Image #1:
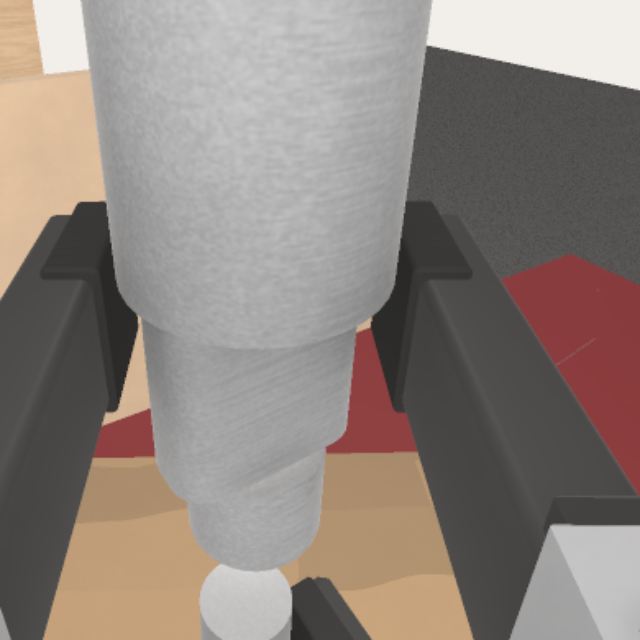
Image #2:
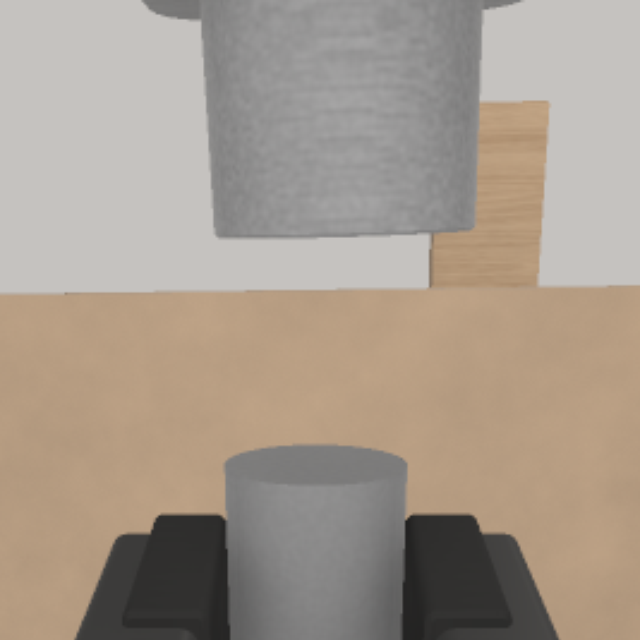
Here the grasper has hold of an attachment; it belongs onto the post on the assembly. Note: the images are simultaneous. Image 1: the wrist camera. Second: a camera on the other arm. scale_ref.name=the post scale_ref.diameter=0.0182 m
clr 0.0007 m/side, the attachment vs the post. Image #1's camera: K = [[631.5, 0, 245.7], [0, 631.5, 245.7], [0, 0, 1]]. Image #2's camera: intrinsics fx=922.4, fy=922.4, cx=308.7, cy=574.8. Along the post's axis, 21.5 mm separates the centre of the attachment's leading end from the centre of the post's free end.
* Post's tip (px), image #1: (245, 598)
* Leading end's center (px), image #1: (254, 511)
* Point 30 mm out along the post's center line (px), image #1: (246, 489)
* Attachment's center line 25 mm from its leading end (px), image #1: (254, 410)
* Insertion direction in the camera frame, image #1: [0.00, 0.89, 0.46]
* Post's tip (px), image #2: (315, 463)
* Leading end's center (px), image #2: (344, 233)
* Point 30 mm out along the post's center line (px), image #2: (316, 130)
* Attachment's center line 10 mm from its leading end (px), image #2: (342, 114)
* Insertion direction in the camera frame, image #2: [0.00, 0.94, 0.34]
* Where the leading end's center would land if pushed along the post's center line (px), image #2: (341, 460)
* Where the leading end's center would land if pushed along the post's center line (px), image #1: (253, 586)

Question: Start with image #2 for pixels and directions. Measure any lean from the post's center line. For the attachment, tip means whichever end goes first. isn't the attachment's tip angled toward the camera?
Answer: no

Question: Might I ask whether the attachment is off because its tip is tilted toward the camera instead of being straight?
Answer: No

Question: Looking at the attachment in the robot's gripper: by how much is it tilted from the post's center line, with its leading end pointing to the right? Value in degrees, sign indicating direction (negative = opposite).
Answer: 2

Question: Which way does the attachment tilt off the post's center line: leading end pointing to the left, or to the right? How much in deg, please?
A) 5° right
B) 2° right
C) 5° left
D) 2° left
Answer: B

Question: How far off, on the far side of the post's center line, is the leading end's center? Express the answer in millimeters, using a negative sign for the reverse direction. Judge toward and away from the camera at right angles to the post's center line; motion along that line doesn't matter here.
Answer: 1

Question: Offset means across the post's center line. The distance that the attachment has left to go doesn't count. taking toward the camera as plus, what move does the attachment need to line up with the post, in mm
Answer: +1 mm

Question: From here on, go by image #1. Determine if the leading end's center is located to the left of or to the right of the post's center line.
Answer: Right

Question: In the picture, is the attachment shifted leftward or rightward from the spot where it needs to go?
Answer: It's shifted rightward.
